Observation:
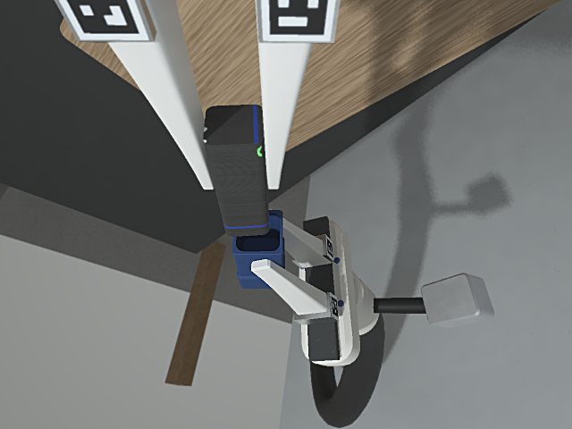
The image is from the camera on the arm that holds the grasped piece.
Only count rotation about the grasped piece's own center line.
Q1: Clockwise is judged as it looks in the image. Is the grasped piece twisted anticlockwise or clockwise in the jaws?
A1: anticlockwise
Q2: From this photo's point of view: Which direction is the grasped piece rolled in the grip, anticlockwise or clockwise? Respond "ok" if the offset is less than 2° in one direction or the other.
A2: anticlockwise
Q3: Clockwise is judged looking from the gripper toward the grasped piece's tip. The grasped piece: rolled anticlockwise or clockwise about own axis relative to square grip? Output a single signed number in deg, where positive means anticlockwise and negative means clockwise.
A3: 3
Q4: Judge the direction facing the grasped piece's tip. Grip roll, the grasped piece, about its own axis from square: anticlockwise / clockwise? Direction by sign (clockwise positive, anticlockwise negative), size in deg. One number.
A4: 3
